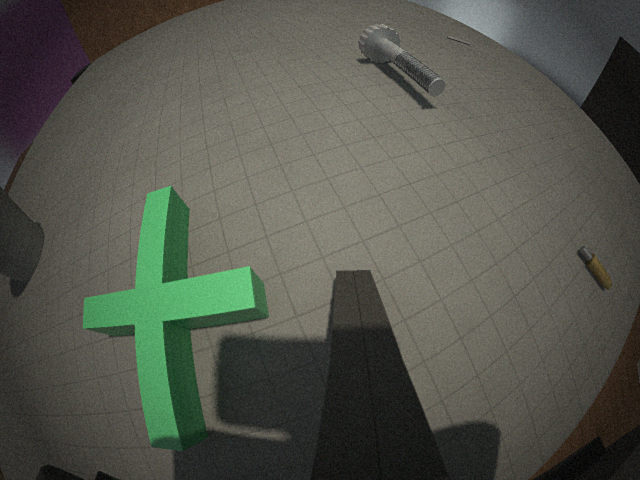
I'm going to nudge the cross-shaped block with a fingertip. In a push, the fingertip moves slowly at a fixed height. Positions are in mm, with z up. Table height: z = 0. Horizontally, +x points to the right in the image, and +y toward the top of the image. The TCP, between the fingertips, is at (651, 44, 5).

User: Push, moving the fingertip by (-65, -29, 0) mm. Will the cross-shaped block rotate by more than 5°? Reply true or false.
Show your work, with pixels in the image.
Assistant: The push goes from (352, 277) to (190, 343).
In the image, it goes mostly left.
The center of mass is at (162, 309). Projected to the push's height, it's at (170, 312).
The push's line passes below the center of mass.
Pushing left, below the center of mass, turns it clockwise.
Answer: true

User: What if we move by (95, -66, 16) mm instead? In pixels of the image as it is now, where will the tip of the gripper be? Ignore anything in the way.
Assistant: (571, 395)

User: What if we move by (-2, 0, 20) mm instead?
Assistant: (352, 259)
